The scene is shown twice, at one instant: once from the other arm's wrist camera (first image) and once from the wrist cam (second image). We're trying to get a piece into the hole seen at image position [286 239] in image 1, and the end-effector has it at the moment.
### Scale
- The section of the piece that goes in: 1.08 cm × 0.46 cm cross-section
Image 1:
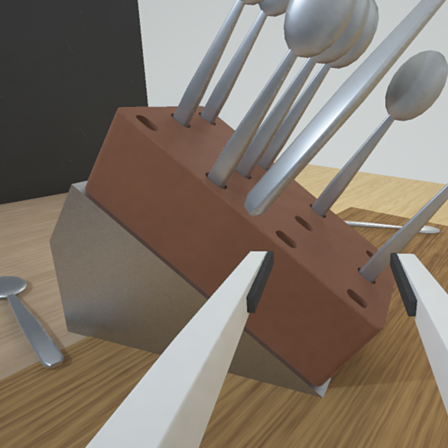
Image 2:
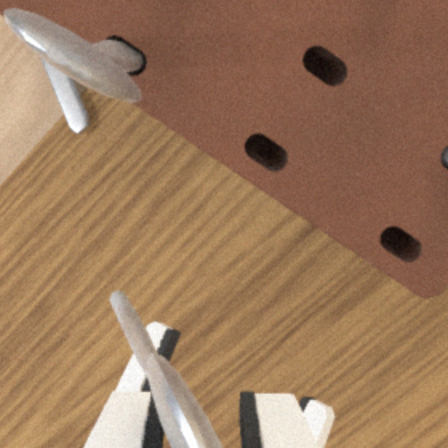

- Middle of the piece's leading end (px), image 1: [249, 211]
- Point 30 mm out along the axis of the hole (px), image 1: [318, 197]
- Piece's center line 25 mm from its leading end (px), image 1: [293, 160]
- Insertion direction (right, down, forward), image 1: [-0.57, 0.71, 0.42]
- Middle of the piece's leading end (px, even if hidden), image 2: [122, 307]
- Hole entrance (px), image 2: [266, 152]
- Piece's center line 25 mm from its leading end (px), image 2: [129, 321]
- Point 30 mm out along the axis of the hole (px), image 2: [273, 164]
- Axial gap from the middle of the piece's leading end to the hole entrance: 0.0294 m
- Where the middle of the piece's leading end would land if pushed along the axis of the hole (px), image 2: [130, 281]
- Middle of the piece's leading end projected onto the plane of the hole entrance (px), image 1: [213, 264]

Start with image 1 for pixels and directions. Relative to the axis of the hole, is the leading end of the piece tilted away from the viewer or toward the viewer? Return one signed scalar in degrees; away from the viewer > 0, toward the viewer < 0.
-11

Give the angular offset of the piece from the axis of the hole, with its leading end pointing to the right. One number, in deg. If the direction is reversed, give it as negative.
-6

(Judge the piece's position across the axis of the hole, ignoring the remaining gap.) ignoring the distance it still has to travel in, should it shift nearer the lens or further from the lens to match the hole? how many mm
further from the lens, 52.0 mm

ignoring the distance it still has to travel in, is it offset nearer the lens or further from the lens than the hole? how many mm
nearer the lens, 52.0 mm

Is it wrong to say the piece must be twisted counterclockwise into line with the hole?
No

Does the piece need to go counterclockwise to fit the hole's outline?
Yes

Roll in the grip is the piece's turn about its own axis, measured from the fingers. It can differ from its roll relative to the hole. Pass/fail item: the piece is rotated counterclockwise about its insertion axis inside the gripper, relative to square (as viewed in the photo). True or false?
True

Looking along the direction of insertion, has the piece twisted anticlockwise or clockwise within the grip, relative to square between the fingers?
anticlockwise
